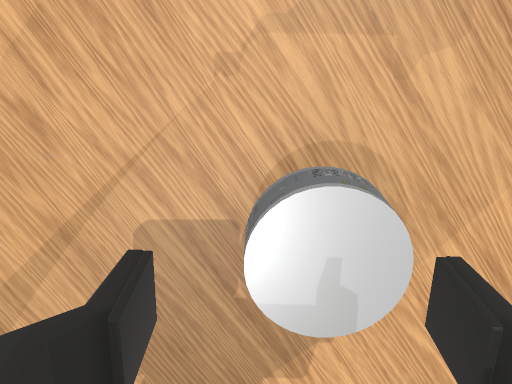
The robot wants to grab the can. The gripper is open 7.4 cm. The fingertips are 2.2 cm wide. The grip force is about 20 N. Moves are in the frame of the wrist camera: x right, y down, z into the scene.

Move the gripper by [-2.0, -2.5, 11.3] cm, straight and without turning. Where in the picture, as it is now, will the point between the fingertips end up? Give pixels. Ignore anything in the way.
[237, 194]

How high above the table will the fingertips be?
1.6 cm

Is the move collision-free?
No.

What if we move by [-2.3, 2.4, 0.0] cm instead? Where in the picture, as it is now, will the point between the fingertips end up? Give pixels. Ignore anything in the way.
[206, 378]

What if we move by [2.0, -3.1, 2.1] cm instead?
[350, 175]

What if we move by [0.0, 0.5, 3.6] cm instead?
[284, 281]
